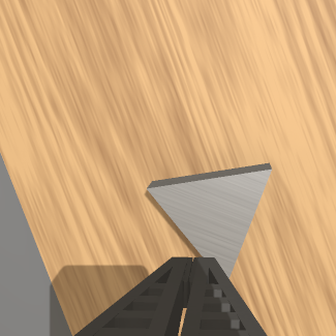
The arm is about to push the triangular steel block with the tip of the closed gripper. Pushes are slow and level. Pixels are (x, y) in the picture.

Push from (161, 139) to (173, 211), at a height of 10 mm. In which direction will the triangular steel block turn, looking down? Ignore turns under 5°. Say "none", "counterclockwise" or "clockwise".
counterclockwise
